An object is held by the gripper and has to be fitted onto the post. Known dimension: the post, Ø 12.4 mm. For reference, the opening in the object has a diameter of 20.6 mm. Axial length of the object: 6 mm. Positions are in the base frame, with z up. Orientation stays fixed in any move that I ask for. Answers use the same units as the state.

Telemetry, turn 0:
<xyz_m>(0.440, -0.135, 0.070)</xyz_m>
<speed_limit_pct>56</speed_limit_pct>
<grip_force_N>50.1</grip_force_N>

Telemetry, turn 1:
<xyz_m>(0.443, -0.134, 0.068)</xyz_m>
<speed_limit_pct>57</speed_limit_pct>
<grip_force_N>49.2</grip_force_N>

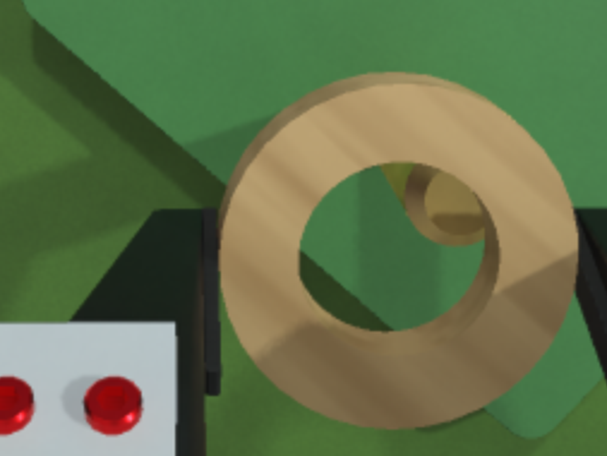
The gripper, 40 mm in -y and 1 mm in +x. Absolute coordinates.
(0.444, -0.174, 0.068)
